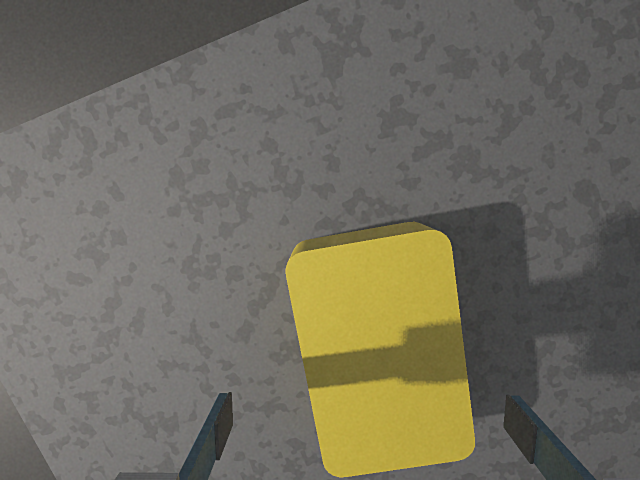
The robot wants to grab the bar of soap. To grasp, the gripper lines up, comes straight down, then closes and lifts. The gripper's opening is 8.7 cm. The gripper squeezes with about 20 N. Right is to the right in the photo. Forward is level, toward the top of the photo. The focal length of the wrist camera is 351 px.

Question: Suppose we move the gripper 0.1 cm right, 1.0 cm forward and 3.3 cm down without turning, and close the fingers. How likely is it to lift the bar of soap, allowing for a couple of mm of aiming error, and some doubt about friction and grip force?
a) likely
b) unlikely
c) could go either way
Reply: a
